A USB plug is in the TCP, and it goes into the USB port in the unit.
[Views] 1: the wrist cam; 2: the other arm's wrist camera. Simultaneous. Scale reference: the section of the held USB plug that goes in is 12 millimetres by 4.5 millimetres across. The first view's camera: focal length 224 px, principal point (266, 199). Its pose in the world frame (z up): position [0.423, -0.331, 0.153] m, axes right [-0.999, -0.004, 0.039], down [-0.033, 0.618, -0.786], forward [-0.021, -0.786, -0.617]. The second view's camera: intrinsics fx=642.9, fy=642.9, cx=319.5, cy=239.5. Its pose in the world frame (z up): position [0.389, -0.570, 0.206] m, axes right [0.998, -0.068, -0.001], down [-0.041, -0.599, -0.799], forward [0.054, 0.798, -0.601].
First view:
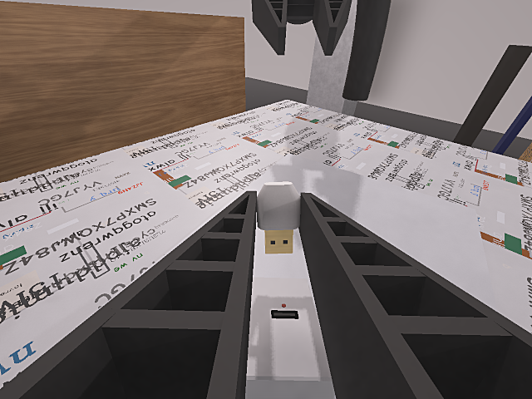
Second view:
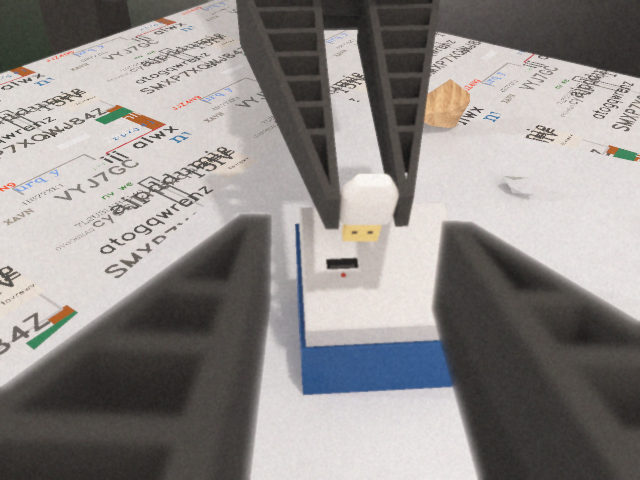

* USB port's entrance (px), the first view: (284, 314)
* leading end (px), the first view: (278, 251)
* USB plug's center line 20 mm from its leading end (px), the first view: (278, 208)
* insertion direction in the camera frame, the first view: [-0.04, 0.95, 0.29]
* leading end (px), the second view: (359, 236)
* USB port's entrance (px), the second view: (342, 263)
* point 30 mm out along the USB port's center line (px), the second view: (346, 220)
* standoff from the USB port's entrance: 28.7 mm
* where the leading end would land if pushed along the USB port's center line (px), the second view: (353, 276)
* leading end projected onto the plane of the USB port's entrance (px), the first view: (275, 304)
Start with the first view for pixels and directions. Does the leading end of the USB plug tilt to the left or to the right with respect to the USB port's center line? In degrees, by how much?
3 degrees right
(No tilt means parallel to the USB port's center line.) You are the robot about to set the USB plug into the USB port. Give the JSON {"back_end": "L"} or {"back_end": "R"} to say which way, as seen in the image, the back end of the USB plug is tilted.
{"back_end": "L"}
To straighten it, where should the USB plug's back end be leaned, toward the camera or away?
It should be leaned away from the camera.
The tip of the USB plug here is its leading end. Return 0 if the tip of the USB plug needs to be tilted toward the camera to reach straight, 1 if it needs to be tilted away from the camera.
0
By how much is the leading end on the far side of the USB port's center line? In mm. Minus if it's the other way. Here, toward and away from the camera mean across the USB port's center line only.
+5.5
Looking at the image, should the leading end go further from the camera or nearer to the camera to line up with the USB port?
nearer
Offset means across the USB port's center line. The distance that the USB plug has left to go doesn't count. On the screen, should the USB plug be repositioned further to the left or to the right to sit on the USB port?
It should be repositioned further to the right.
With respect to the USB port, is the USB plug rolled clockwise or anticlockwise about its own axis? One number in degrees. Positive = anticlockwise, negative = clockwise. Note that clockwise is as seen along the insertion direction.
0
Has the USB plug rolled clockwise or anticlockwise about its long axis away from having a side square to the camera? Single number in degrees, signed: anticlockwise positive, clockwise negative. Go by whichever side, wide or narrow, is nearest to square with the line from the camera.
+3
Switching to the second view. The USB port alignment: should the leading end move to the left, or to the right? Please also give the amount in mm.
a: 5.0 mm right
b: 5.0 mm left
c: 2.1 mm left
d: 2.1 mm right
b
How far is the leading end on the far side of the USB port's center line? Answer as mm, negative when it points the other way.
-5.2
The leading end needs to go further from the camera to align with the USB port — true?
yes
